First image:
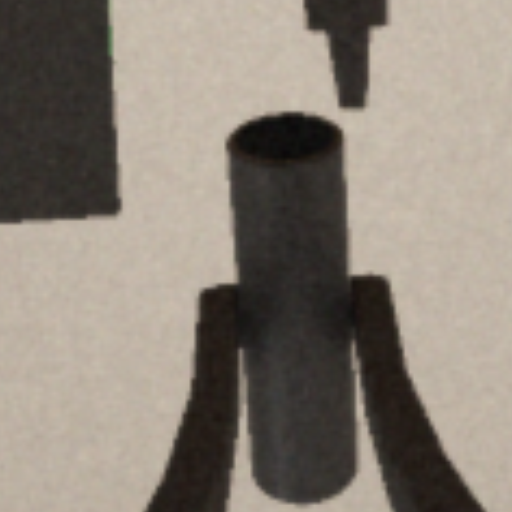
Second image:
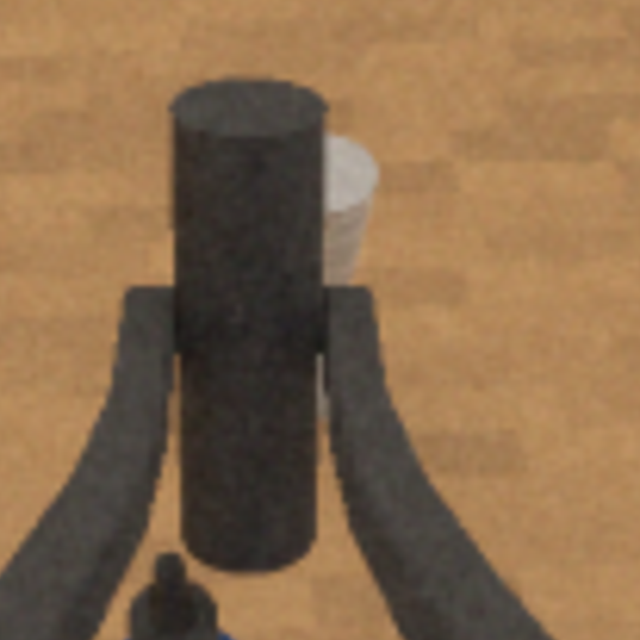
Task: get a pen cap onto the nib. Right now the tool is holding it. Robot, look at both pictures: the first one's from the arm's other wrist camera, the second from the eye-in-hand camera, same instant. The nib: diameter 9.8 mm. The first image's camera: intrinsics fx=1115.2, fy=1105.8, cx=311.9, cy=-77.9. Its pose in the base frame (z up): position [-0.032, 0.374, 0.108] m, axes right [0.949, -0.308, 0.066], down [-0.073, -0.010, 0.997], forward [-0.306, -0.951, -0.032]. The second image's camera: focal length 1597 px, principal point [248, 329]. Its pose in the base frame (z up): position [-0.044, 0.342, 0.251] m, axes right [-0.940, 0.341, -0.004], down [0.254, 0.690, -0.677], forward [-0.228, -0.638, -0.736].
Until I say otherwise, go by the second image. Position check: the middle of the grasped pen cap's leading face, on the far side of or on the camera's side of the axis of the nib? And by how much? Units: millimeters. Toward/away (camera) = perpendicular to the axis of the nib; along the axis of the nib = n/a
1.0 mm to the far side

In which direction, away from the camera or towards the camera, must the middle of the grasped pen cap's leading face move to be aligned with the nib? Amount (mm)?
1.0 mm towards

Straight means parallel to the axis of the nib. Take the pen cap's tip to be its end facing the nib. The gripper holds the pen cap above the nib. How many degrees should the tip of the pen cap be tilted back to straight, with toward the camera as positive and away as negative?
-18°

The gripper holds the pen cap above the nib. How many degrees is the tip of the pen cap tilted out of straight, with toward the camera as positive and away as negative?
+18°

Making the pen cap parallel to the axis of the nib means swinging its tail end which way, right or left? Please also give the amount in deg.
1 degree left
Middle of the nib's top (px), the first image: [353, 108]
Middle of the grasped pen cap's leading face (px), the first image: [284, 136]
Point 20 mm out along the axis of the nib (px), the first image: [366, 294]
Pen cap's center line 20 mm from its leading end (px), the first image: [294, 296]
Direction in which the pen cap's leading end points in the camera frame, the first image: [-0.05, -0.96, -0.27]
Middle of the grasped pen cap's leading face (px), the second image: [248, 534]
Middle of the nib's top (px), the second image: [169, 564]
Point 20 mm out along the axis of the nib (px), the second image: [159, 430]
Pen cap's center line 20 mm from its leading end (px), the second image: [248, 350]
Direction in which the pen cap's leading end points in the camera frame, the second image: [0.00, 0.87, 0.50]
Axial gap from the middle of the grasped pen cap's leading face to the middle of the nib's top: 2.8 mm
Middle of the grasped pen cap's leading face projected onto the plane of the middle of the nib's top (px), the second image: [248, 551]
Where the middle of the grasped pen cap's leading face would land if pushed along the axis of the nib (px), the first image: [283, 111]
